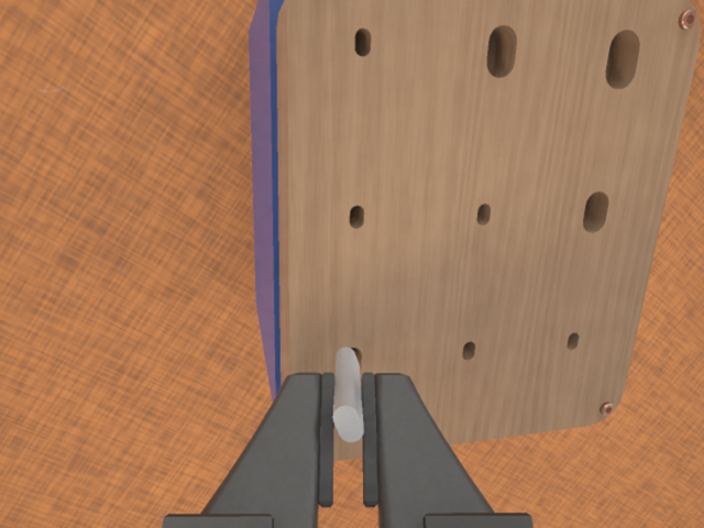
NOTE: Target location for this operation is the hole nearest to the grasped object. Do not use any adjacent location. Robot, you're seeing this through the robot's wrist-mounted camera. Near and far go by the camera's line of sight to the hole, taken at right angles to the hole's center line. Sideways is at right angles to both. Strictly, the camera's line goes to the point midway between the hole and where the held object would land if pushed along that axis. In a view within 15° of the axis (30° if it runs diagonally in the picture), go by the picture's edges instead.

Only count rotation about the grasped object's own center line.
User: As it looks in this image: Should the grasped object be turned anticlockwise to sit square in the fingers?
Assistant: no
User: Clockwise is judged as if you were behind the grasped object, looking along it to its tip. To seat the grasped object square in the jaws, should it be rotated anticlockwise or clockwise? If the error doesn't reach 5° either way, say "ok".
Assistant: clockwise
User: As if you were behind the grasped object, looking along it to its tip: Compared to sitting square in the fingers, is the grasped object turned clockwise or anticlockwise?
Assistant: anticlockwise
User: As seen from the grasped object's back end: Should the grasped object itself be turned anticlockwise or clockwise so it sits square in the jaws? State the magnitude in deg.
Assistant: 21° clockwise
